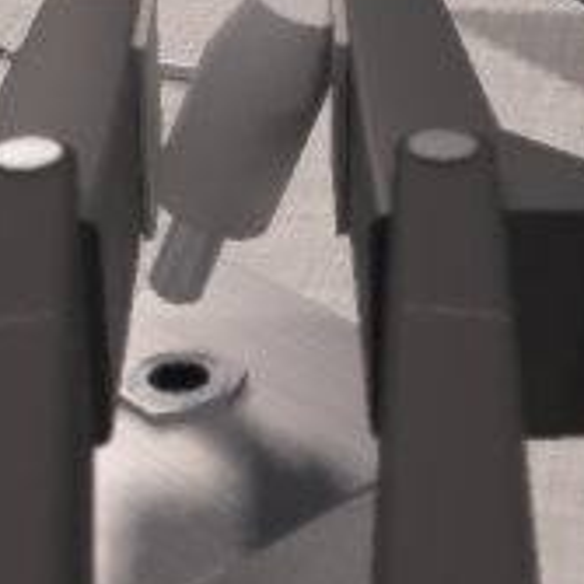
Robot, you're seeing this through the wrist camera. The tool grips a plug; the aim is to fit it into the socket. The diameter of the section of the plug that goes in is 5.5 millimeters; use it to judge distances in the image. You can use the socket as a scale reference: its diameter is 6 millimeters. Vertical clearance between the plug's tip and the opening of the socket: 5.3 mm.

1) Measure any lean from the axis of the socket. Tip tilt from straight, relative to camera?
9° away from the camera.

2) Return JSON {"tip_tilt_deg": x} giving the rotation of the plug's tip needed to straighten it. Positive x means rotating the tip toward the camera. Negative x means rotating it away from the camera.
{"tip_tilt_deg": 9}

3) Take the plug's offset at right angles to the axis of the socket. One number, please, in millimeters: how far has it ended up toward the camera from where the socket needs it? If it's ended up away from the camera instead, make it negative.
-6.8 mm

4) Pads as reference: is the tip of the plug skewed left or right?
Left

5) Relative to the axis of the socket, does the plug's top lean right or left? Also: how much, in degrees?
Right, 21 degrees

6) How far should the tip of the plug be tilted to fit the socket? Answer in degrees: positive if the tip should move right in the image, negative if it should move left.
+21°

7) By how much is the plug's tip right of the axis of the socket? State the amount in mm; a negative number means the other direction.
-0.2

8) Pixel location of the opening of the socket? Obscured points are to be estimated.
(178, 377)

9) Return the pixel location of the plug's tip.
(172, 292)

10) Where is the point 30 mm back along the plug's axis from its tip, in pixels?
(284, 28)

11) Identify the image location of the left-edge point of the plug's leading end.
(153, 287)

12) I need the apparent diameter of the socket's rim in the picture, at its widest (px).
65 px

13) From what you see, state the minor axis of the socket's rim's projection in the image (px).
33 px

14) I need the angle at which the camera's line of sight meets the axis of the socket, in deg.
59 degrees

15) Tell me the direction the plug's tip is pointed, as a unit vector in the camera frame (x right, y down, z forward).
[-0.36, 0.81, 0.46]

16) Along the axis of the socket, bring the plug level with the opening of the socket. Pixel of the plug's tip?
(174, 341)
